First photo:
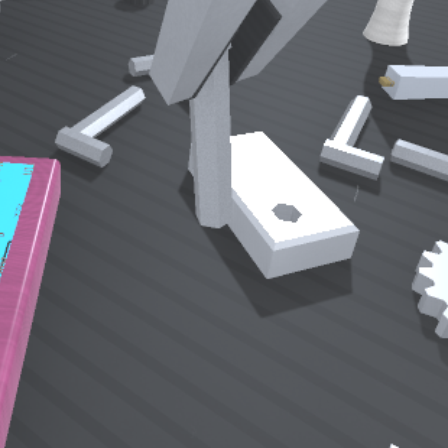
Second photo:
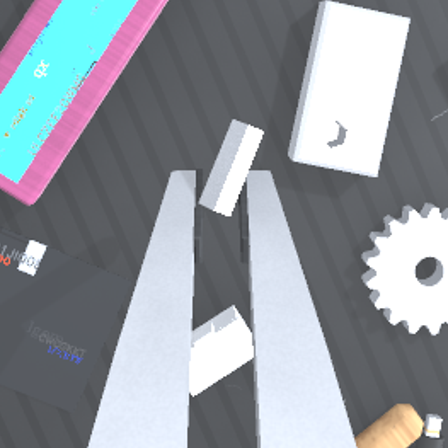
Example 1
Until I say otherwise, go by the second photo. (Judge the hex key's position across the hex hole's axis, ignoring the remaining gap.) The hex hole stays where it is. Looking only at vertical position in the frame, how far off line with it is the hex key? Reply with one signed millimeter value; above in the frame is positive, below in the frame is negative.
-11 mm
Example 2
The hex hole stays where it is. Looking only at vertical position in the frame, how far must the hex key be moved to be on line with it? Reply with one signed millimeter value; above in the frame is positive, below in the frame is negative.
+11 mm
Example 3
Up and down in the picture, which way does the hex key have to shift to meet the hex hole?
Up
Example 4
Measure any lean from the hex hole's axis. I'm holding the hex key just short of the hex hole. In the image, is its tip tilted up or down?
Down
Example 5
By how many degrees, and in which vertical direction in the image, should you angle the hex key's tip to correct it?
9° up
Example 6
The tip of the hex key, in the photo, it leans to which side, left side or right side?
right
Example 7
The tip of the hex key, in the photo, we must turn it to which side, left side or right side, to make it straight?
left
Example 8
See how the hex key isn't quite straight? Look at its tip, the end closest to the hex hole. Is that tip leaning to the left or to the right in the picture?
Right
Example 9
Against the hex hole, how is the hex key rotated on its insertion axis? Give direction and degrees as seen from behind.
Clockwise 11°
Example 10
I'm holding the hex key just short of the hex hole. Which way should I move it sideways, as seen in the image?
Right.
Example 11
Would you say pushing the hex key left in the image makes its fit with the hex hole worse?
Yes
